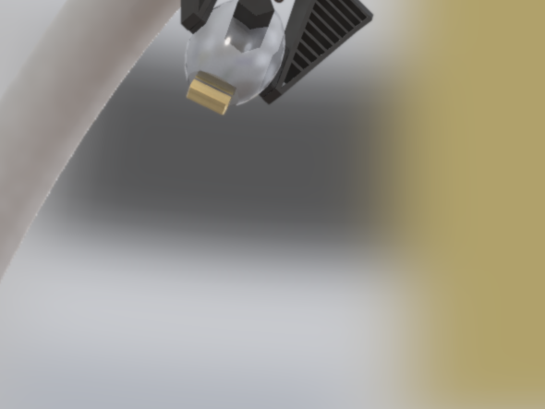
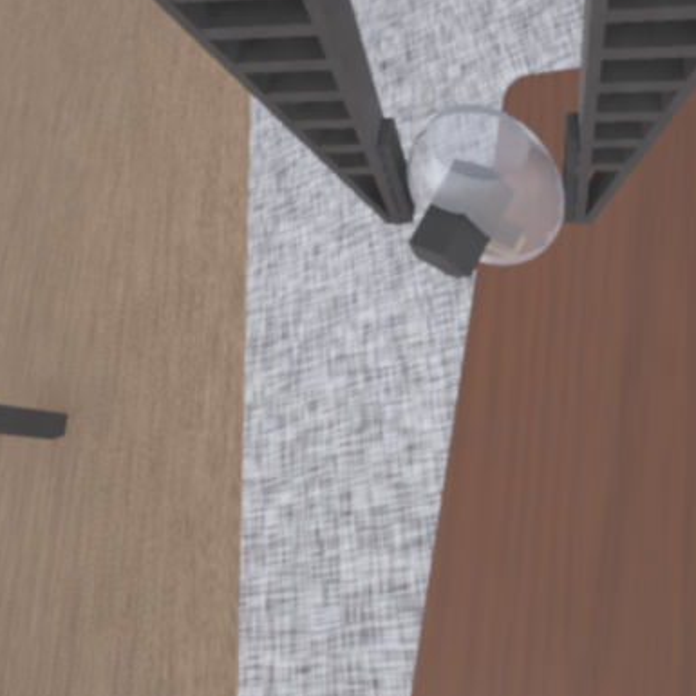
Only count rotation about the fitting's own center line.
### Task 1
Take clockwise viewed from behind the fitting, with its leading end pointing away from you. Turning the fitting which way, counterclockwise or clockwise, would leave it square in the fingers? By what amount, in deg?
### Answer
Counterclockwise, 24.7°
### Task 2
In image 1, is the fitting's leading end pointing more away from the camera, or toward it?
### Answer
Toward
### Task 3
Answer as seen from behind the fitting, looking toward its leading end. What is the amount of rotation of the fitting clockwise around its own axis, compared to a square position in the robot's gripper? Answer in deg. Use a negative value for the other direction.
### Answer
24.7
